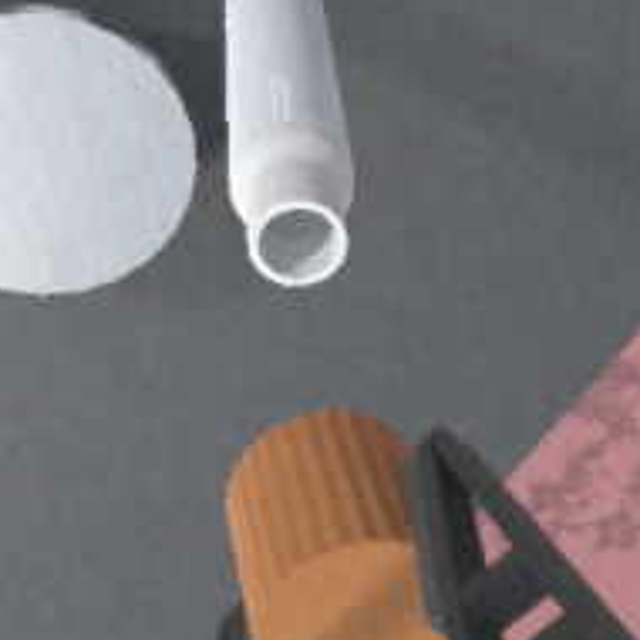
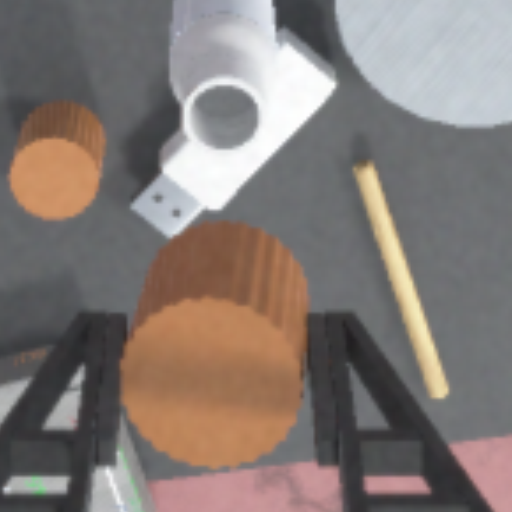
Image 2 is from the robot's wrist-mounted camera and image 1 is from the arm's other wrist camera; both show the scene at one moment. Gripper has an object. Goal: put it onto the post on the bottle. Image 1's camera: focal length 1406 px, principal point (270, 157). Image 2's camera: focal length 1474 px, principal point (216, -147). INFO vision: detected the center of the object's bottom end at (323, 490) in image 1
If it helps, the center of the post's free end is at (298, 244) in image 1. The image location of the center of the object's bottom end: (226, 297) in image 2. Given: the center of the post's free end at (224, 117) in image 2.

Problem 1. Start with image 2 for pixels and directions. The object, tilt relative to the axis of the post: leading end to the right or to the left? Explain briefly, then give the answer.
Leading end at (226, 297)
10 mm back along its center line: (217, 344)
If it were straight, that would be at (227, 351)
The difference has a component of 9.1 px to the left
At about 9.6 px/mm, that's 9.1 / 9.6 = 0.9 mm
Its tail end leans asin(0.9 / 10) = 5° that way, so its leading end points to the right
Final answer: Right
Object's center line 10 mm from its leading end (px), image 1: (345, 564)
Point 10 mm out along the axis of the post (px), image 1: (302, 288)
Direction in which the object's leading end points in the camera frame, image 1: [-0.16, -0.43, 0.89]
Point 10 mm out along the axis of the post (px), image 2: (224, 150)
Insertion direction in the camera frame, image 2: [0.00, -0.27, 0.96]
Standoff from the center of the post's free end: 45.0 mm
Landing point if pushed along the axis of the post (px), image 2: (224, 117)
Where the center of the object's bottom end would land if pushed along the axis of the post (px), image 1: (298, 244)
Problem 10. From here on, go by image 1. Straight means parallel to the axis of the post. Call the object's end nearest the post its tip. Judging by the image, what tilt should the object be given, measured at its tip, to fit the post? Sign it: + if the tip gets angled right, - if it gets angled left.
7°
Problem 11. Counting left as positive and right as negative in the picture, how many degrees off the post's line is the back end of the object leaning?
-7°
